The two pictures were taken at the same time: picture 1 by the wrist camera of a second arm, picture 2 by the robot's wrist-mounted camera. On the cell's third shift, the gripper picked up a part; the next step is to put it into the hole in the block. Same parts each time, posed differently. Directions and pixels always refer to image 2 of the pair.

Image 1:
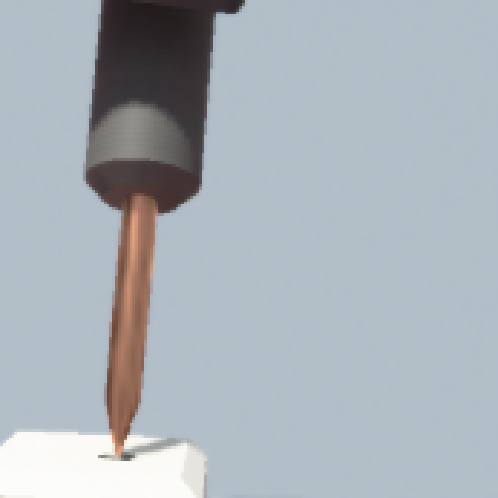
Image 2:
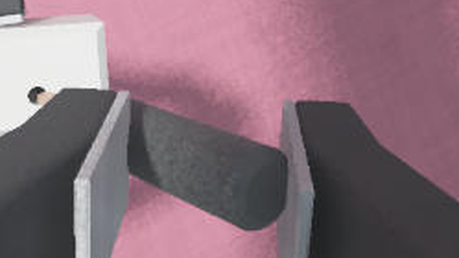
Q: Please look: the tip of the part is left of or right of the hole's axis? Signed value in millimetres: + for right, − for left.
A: 0

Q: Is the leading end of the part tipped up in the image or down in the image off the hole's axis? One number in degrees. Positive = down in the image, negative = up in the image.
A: -1

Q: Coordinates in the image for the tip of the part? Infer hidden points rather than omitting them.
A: (37, 95)

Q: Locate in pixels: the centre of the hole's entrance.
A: (37, 95)

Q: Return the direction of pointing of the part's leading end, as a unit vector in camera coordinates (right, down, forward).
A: [-0.62, -0.17, 0.77]

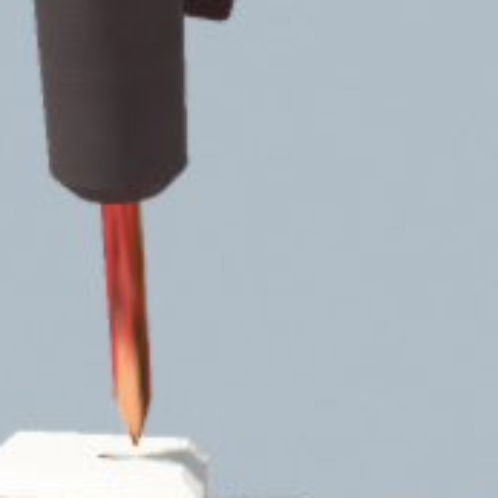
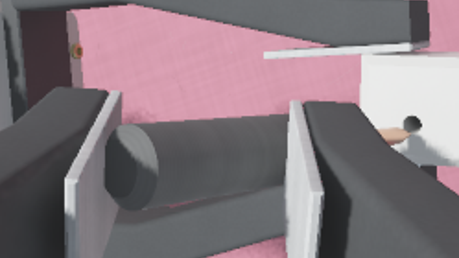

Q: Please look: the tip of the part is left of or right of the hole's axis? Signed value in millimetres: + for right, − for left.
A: 0

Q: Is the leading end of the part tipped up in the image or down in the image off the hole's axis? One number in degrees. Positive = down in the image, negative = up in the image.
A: 3

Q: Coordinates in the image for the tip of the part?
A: (410, 134)

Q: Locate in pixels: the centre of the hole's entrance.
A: (412, 124)

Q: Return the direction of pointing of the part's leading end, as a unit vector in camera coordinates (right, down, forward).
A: [0.66, -0.03, 0.75]

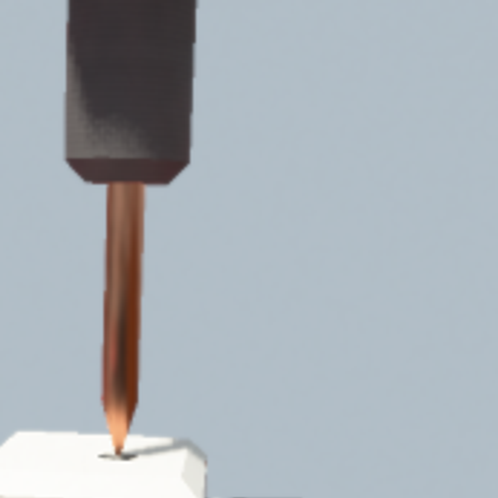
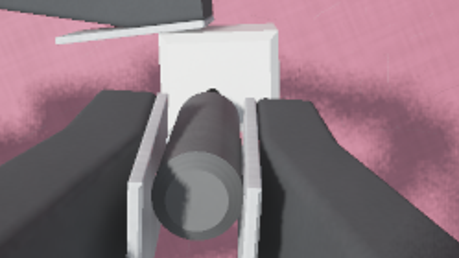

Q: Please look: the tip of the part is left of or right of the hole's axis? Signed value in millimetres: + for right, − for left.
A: 0

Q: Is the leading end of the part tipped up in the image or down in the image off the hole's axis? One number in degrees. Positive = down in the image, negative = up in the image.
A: 0

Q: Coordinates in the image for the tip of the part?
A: (212, 97)

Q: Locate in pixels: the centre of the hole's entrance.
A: (212, 97)

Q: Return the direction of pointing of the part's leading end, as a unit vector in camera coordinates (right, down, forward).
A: [-0.03, -0.17, 0.98]
